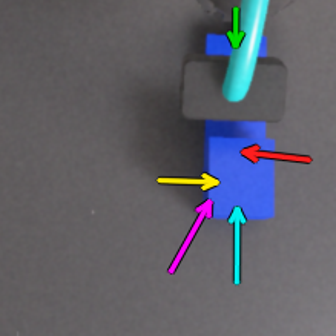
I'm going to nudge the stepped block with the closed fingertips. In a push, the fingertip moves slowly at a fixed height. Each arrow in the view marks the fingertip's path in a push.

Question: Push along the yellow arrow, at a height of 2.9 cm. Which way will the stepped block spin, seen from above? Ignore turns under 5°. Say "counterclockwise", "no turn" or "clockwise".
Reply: counterclockwise
